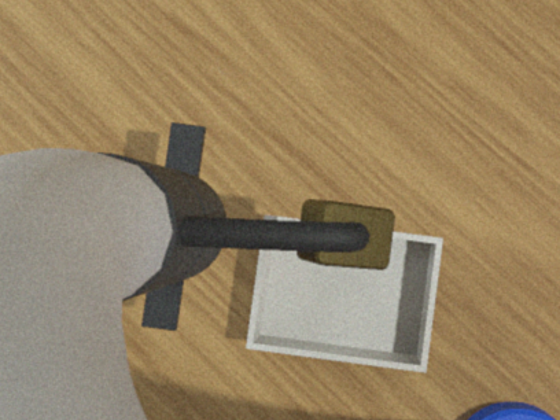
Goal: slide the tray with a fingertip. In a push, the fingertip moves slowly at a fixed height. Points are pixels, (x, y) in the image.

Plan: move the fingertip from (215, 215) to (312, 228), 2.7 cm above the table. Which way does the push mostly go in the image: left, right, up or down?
right

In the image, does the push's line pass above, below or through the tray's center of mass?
Above it

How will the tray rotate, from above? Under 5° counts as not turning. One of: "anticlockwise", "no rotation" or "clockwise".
clockwise
